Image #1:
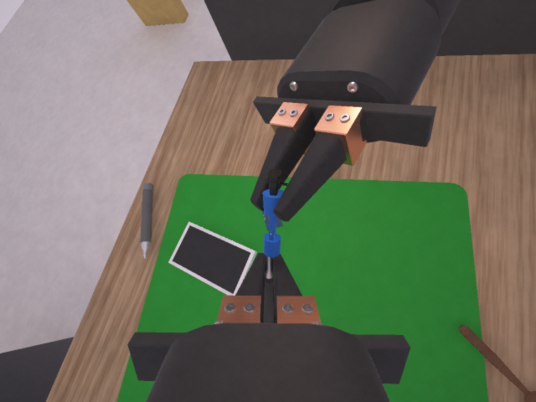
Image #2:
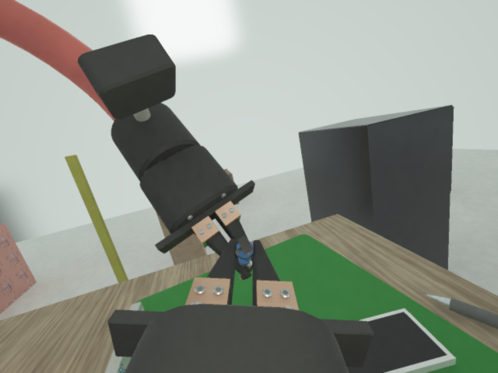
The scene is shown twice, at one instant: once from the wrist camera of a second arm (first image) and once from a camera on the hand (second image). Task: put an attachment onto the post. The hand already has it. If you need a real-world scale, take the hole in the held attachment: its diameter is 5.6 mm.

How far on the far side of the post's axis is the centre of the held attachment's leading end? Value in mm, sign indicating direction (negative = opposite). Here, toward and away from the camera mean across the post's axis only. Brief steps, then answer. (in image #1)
Leading end at (271, 252), post at (268, 250)
Gap along the axis ≈ 1.5 mm
Pushed straight on, it lands at (271, 254)
Its miss has a component of 4.4 px toward the camera
Scale that way ≈ 1.04 px/mm
Offset = 4.4 / 1.04 = 4.2 mm
Answer: -4.2
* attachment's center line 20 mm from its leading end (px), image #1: (272, 222)
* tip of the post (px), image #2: (249, 263)
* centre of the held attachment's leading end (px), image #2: (244, 259)
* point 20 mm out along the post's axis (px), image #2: (251, 258)
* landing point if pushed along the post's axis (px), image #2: (244, 260)
